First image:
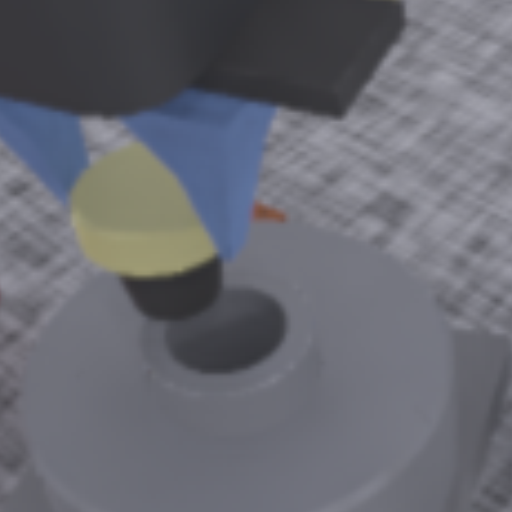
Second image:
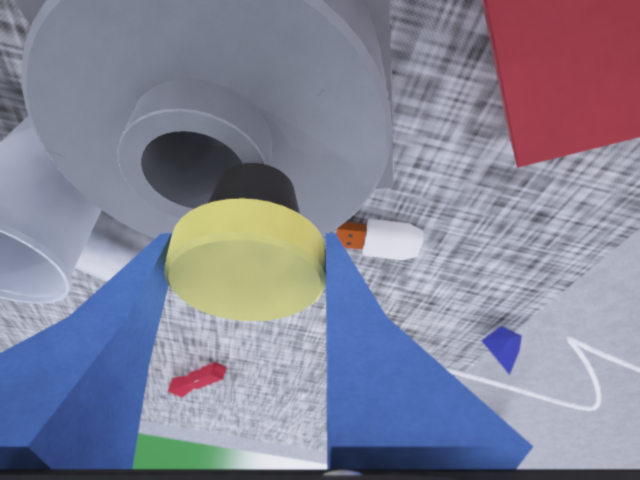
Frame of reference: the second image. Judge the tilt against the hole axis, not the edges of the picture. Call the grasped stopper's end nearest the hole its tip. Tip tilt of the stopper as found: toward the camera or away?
As found, the tip is tilted 2° toward the camera.

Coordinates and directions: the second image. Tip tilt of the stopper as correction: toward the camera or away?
As correction, the tip should be tilted 2° away from the camera.

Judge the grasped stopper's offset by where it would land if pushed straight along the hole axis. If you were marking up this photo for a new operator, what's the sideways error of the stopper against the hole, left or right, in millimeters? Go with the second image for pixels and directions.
Right, 14.6 mm

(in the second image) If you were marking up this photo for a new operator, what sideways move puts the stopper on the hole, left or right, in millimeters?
Left, 14.6 mm

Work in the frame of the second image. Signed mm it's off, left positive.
-14.6 mm
